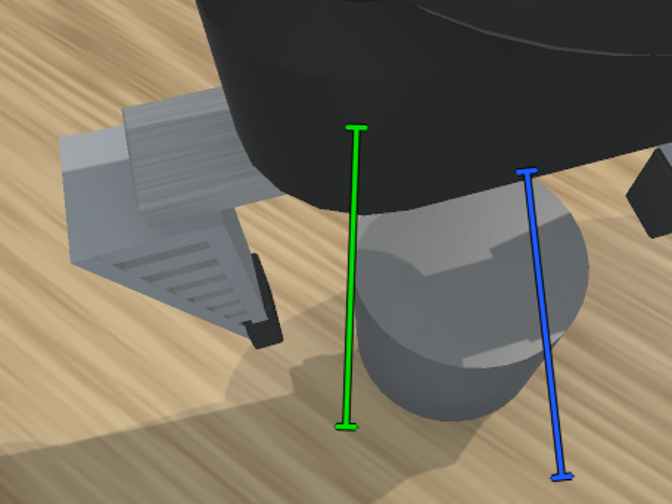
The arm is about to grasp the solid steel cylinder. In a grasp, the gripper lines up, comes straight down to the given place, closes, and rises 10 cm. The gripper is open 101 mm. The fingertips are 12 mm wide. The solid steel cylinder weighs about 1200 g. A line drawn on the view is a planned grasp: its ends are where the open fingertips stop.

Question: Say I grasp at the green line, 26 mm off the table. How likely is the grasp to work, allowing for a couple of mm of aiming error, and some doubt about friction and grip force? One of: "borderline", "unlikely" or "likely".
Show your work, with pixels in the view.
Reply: Open fingertips: (346, 426) and (356, 127)
Way in: clear.
The fingers overlap it by 27 mm from their tips.
They meet a corner or a slope.
That's too steep for friction to hold.
Answer: unlikely
